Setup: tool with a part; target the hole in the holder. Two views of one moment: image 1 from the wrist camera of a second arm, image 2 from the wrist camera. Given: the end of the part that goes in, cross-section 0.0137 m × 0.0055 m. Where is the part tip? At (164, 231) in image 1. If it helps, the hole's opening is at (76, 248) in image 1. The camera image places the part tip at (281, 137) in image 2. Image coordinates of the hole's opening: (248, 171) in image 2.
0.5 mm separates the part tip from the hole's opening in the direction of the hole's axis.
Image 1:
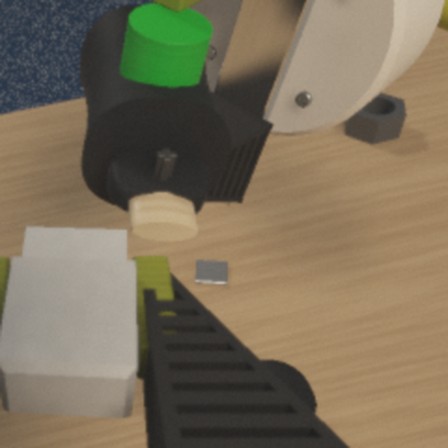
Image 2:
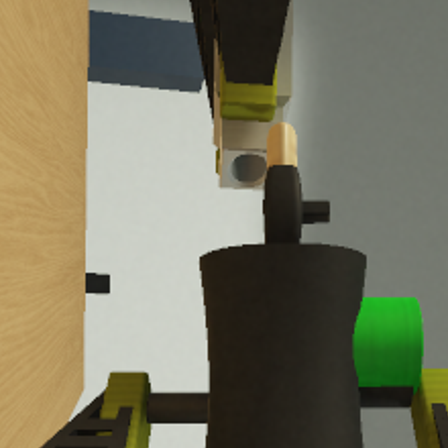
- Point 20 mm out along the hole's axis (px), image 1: (80, 188)
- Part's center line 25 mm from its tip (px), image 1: (154, 155)
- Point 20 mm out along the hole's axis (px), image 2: (247, 265)
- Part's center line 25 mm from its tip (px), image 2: (282, 271)
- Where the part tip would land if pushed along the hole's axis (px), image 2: (281, 134)
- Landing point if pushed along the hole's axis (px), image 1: (164, 233)
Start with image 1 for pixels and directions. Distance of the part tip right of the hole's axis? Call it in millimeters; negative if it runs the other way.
+18
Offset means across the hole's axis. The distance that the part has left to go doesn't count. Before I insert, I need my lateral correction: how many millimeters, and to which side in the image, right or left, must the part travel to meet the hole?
18 mm, left
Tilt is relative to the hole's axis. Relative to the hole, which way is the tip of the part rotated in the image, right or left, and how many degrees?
Right, 3 degrees
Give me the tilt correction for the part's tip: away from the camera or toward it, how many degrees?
Toward the camera, 2°
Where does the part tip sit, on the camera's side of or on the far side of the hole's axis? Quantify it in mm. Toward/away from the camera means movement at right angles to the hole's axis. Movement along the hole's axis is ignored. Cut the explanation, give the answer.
4 mm to the camera's side
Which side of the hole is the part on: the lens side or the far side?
the lens side
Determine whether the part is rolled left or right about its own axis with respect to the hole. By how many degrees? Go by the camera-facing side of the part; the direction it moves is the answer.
6° right
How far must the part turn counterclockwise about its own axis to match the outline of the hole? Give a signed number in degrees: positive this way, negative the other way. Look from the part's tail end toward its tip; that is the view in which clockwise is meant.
-6
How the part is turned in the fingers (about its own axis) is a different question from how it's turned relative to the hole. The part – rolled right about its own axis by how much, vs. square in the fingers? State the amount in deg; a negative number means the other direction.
0
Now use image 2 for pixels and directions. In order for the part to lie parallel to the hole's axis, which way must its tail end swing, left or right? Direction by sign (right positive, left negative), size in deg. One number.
-1
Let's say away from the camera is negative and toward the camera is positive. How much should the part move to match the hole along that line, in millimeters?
-17 mm
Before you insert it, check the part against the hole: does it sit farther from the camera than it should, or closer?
Closer
